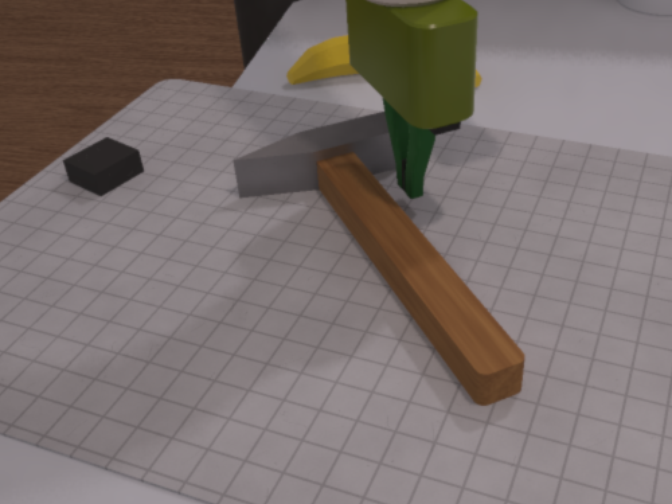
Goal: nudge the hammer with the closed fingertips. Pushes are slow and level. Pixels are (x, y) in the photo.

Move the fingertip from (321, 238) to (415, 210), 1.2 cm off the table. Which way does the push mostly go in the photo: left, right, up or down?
right

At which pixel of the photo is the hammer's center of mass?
(340, 164)

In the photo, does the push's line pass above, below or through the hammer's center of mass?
Below it

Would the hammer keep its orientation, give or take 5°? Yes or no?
No
